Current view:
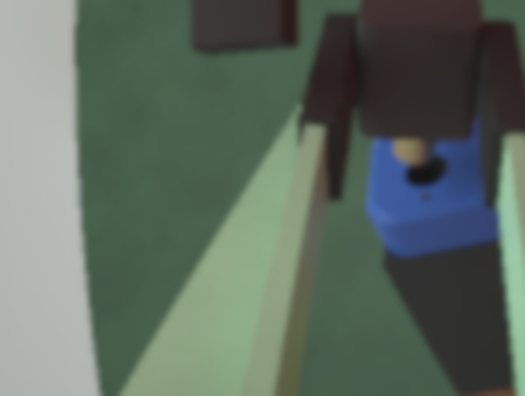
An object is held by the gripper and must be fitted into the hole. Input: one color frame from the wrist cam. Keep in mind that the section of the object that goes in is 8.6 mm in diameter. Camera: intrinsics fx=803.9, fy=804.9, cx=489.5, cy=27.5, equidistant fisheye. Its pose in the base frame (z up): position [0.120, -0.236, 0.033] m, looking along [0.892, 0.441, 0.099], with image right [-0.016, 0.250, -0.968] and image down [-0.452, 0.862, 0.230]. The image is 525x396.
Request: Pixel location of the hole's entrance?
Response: (426, 170)

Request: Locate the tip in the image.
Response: (414, 151)

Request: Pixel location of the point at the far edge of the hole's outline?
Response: (420, 156)

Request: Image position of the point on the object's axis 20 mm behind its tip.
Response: (418, 66)

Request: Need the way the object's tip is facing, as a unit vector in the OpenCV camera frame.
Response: [-0.08, 0.89, 0.46]

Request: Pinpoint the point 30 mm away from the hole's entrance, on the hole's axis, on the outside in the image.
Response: (379, 59)

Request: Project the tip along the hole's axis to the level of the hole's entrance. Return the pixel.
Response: (426, 178)

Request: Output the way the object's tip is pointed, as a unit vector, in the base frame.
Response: [0.01, 0.94, 0.33]

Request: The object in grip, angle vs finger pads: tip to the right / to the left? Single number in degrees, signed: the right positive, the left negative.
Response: 0

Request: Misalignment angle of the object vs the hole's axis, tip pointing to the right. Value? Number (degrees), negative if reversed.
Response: -20

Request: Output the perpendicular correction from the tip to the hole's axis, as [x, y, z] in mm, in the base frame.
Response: [2.2, -0.3, 0.0]

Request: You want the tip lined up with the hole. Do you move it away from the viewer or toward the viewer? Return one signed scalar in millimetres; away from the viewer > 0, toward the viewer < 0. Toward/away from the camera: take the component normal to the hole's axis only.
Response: +2.1

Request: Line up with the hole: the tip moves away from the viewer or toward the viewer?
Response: Away

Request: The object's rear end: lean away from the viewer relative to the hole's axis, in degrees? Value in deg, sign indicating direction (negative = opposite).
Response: +1
